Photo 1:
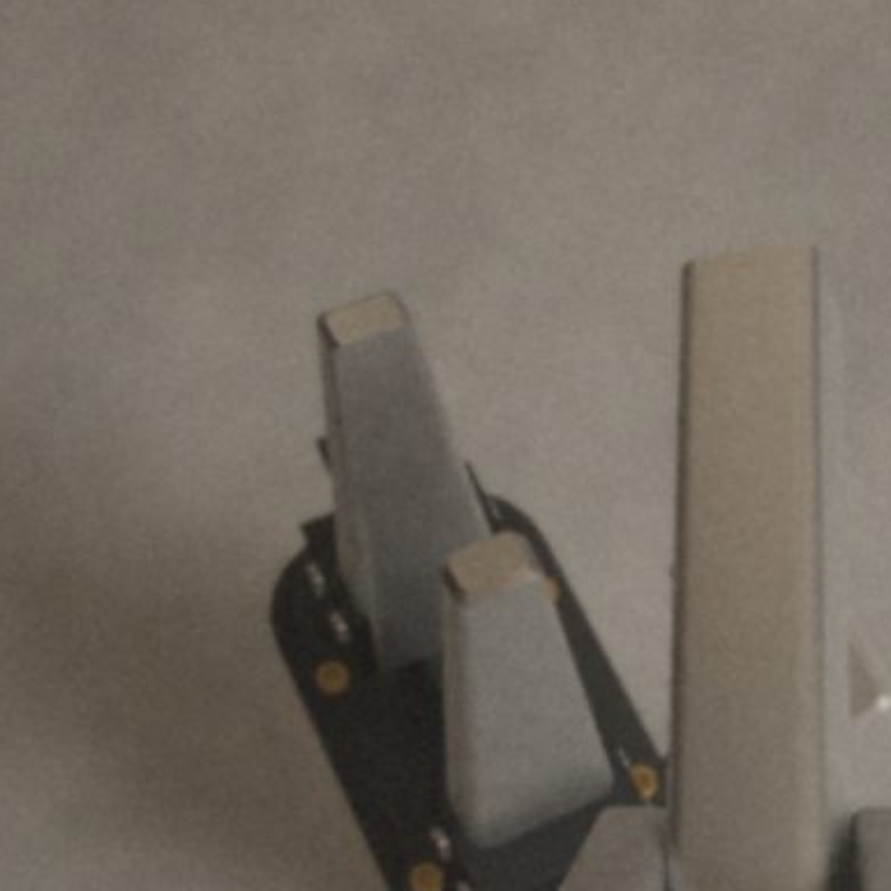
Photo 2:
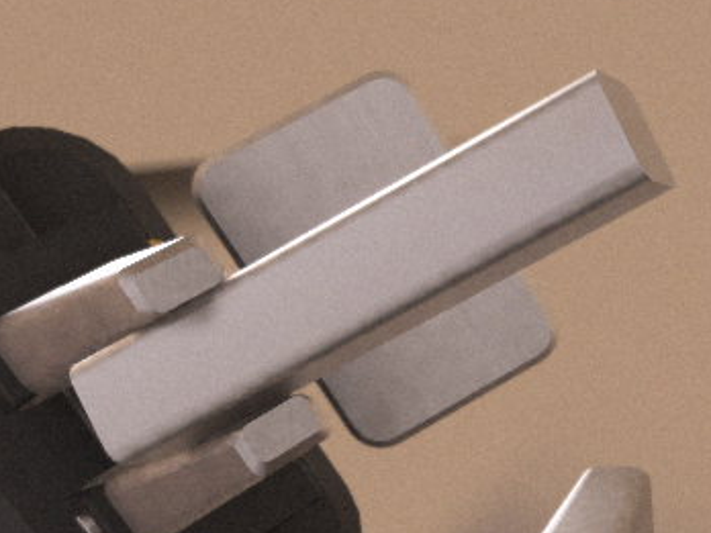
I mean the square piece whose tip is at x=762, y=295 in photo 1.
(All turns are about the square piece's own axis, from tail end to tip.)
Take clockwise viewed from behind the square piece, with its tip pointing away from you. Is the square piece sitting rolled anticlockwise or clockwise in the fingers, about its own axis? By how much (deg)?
Anticlockwise, 15°
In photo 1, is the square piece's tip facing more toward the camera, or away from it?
Away
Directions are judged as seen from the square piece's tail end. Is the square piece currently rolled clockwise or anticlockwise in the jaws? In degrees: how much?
Anticlockwise, 15°
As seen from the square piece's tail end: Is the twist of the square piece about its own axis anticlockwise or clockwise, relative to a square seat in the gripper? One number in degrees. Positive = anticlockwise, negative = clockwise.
15
